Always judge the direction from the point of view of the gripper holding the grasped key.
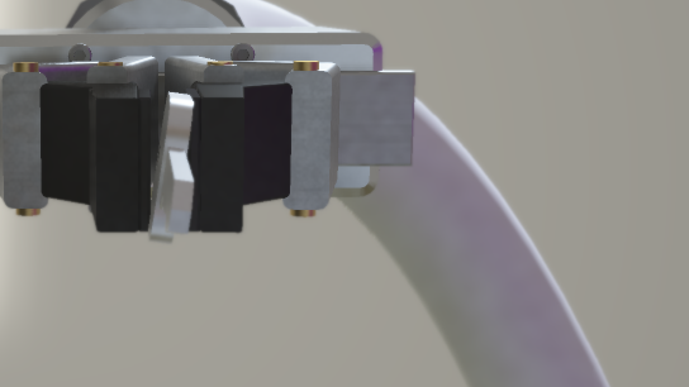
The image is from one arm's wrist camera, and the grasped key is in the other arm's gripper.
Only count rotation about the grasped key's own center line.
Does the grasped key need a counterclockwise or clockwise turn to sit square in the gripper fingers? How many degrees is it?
8 degrees clockwise

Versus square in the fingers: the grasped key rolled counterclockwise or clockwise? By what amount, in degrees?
8 degrees counterclockwise
